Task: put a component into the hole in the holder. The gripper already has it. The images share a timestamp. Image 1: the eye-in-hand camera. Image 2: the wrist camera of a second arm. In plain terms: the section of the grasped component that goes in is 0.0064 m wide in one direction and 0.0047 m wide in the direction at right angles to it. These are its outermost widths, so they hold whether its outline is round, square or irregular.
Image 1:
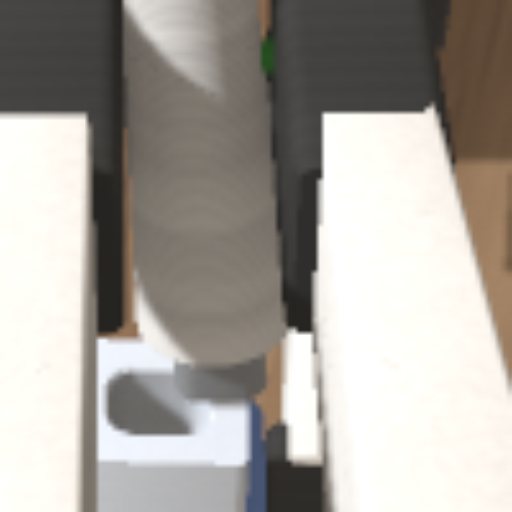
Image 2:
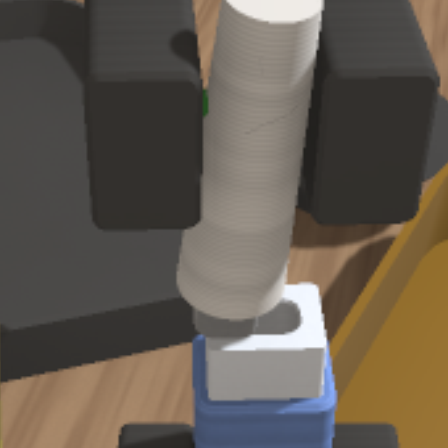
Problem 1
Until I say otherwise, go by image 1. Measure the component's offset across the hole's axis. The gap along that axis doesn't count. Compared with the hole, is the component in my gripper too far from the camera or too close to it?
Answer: It's too far from the camera.

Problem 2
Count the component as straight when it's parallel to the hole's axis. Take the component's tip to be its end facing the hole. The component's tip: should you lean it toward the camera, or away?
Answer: away

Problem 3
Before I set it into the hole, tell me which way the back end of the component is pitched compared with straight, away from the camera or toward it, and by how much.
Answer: Away from the camera by 7.4°

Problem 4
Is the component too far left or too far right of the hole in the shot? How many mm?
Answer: Right, 4.2 mm

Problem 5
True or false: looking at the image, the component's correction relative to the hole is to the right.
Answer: False

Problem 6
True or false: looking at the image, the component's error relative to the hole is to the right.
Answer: True

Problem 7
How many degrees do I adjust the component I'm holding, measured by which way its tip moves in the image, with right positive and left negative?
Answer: -5.6°

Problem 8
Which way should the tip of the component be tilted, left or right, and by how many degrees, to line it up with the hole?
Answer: Left, 5.6 degrees
